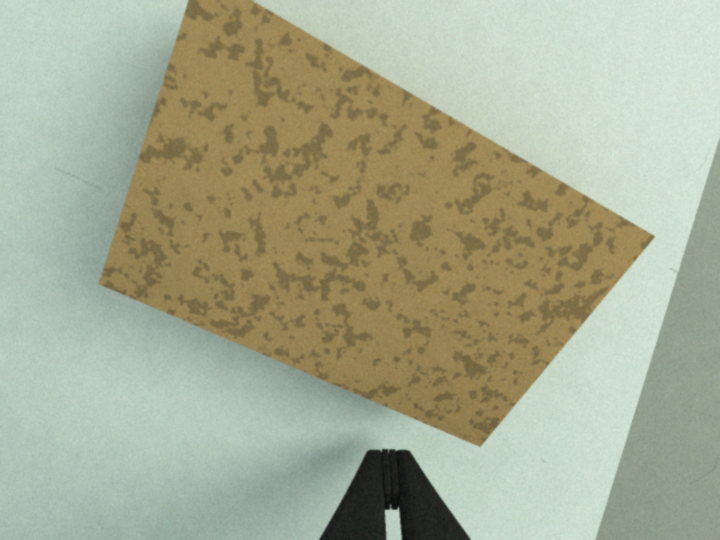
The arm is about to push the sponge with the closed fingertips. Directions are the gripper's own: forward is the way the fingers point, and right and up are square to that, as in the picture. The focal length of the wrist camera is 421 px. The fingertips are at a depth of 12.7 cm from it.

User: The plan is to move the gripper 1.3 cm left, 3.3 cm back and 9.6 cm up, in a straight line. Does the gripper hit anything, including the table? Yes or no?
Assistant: Yes
